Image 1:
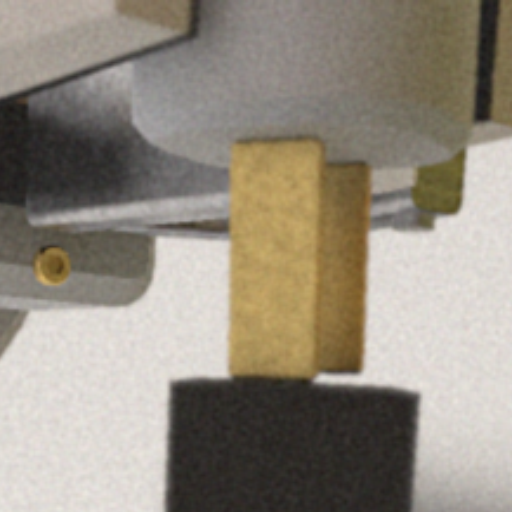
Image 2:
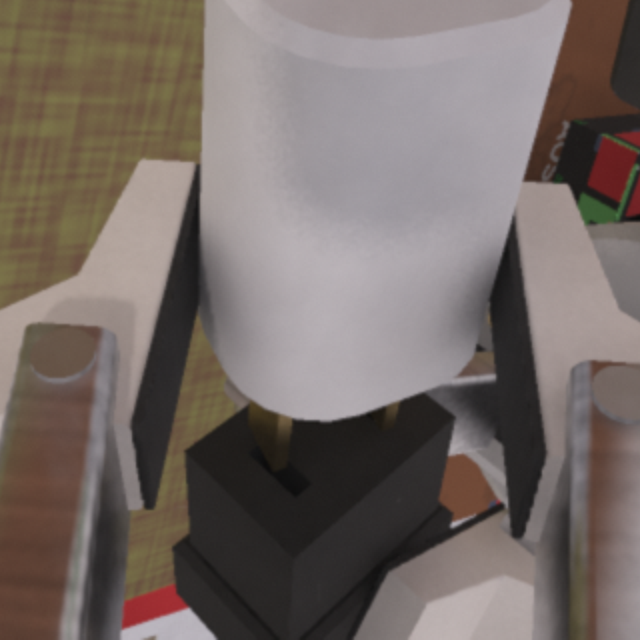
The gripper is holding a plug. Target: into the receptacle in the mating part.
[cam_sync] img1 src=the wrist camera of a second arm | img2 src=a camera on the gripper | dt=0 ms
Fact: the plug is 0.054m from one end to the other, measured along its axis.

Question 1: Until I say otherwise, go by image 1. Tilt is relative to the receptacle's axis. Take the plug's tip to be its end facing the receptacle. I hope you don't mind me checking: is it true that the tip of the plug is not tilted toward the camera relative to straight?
Yes
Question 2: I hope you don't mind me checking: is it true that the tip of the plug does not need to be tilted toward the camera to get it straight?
No
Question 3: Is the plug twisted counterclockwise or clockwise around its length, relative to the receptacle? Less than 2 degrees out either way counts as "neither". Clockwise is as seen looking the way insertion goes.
clockwise
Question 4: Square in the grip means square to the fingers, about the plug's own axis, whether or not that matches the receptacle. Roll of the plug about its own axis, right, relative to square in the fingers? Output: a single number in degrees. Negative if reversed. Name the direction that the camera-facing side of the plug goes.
30.7
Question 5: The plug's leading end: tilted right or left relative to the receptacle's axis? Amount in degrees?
1.8 degrees right
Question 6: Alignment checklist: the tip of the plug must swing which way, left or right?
left
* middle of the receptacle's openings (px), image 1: [294, 383]
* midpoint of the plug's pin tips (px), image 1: [300, 377]
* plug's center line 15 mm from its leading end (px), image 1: [305, 169]
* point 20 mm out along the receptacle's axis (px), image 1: [310, 105]
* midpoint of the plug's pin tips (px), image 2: [320, 428]
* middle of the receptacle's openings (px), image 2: [323, 433]
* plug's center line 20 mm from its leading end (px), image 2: [340, 295]
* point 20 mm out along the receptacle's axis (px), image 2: [333, 301]
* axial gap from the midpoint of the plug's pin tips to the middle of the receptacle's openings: 0.5 mm
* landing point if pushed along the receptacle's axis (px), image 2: [320, 431]
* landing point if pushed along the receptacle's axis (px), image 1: [299, 383]
